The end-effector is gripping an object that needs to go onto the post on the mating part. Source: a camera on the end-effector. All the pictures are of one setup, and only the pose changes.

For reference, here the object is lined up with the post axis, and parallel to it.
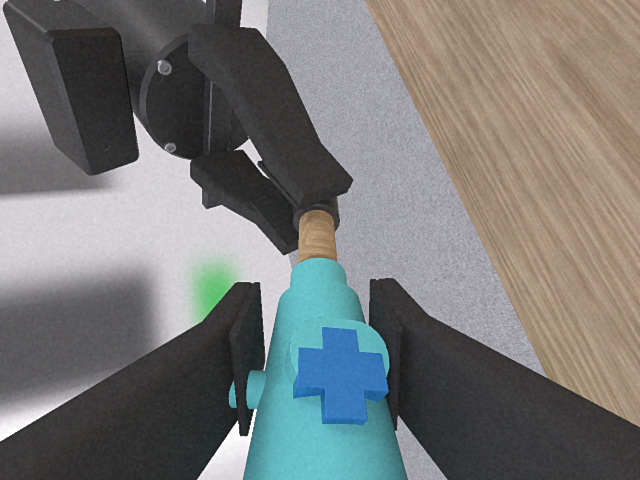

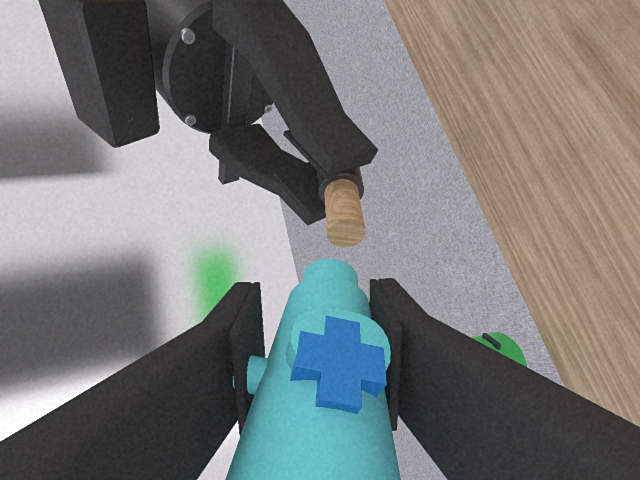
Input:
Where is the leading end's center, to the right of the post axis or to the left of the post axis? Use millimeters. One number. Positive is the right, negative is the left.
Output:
-6

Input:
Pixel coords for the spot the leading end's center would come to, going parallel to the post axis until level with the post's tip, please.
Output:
[328, 247]

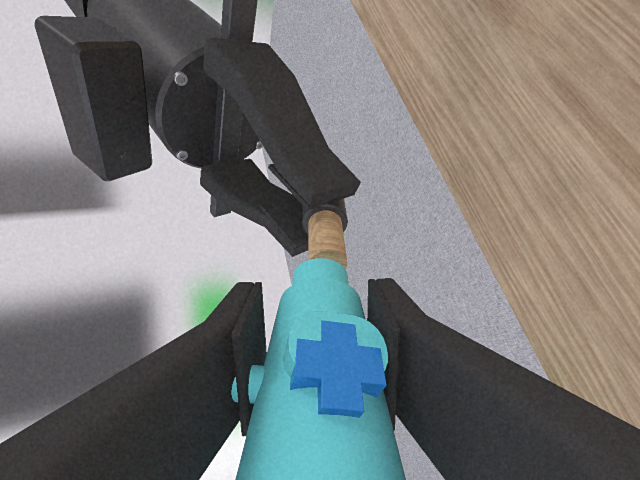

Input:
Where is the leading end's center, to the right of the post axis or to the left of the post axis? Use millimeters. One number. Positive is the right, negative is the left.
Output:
-2

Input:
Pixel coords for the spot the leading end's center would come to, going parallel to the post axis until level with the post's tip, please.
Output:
[319, 265]

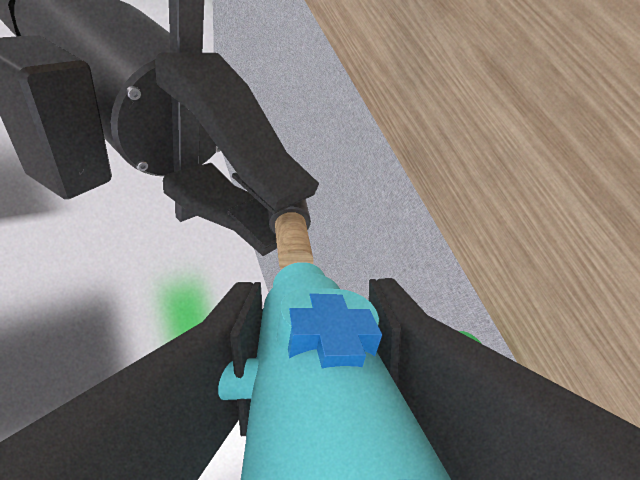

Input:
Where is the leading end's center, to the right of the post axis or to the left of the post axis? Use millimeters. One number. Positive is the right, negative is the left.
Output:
0

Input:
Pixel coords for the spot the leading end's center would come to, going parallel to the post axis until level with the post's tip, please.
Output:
[294, 252]

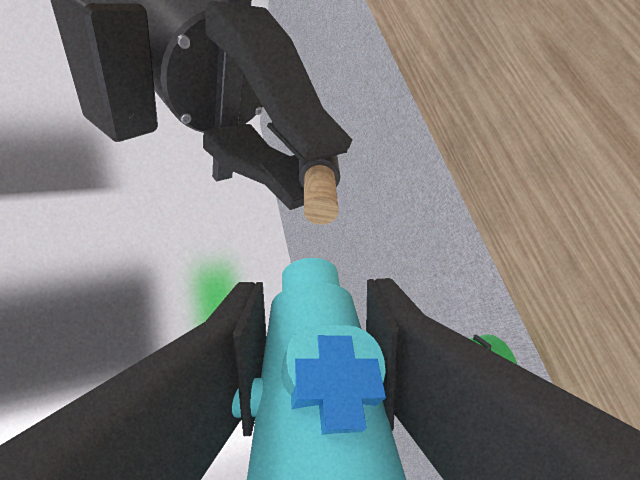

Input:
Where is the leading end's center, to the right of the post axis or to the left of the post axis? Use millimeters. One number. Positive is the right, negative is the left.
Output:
-4

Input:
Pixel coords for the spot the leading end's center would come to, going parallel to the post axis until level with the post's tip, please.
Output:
[309, 218]
